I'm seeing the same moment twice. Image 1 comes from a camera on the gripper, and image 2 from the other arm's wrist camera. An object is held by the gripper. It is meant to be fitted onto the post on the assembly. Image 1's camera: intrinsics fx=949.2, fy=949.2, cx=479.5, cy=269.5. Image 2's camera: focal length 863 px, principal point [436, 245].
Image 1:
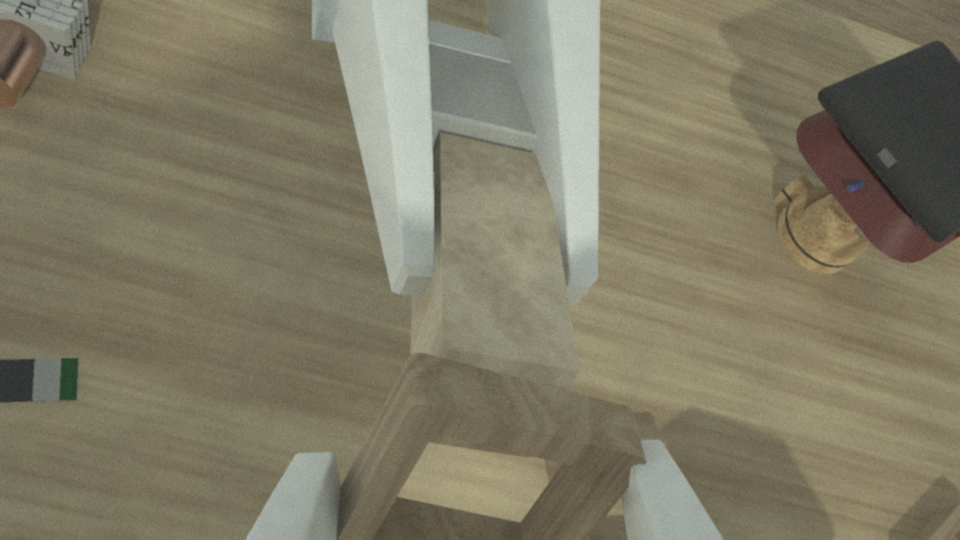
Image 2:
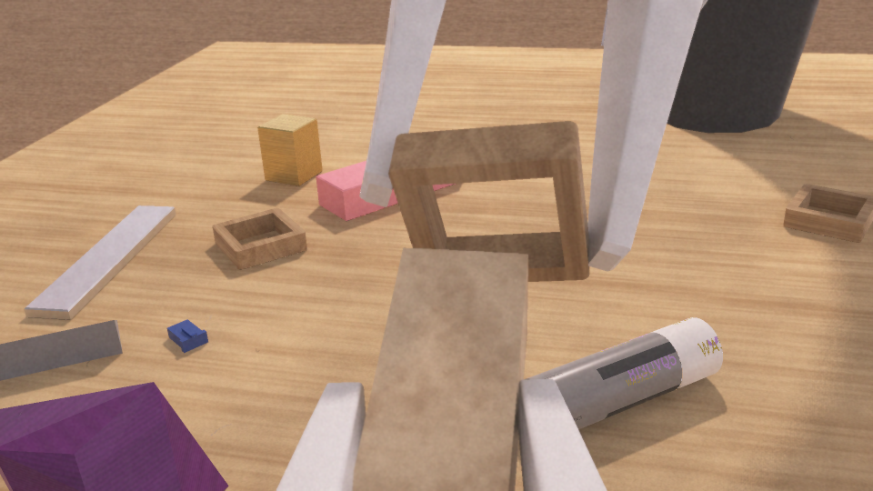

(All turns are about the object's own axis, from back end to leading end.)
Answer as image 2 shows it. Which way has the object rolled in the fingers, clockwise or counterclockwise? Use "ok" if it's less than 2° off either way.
counterclockwise
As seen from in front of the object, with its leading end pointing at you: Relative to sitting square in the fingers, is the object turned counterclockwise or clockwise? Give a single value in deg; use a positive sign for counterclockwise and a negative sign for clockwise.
25
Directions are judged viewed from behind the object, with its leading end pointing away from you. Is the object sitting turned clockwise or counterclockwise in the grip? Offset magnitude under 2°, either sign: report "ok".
clockwise
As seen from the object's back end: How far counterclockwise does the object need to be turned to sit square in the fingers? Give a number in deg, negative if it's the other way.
25
